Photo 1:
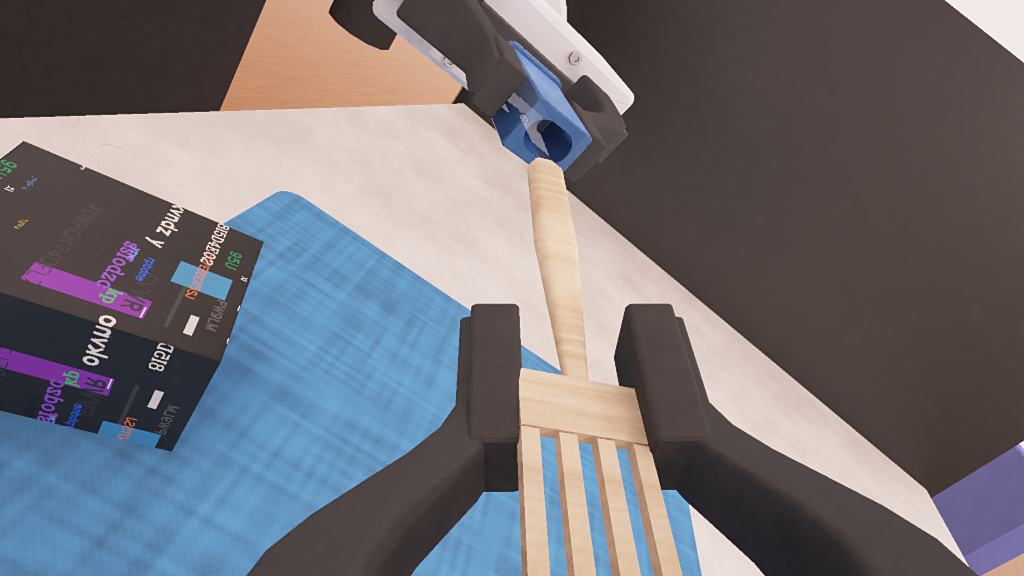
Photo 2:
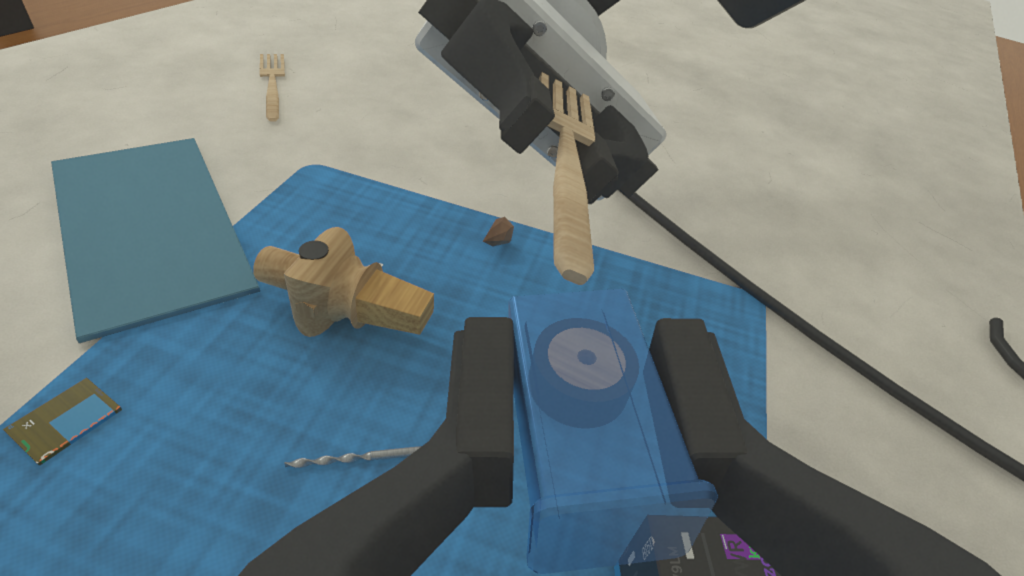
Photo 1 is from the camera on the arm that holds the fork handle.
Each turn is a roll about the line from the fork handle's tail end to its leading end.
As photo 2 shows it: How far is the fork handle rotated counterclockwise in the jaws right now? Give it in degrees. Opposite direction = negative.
15.2
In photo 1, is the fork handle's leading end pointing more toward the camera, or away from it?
away
